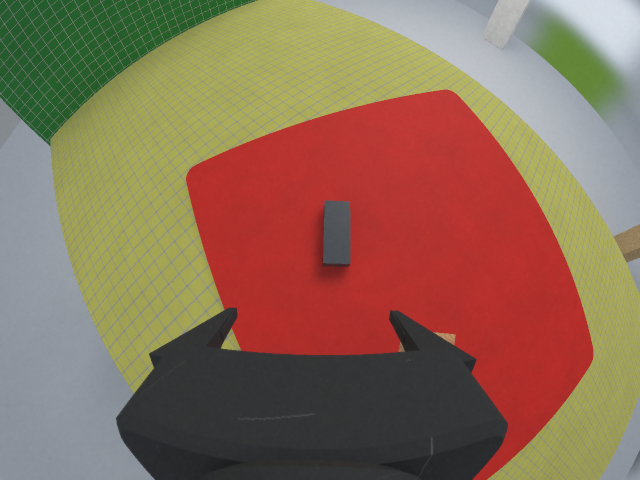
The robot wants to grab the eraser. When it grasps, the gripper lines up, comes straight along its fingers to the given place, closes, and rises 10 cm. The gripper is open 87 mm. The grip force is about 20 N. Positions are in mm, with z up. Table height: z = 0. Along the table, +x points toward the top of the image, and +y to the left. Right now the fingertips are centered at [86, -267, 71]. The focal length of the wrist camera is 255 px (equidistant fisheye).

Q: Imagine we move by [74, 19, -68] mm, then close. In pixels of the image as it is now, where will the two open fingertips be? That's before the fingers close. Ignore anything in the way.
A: [244, 229] and [341, 231]

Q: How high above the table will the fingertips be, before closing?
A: 4 mm

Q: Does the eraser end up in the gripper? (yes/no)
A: no
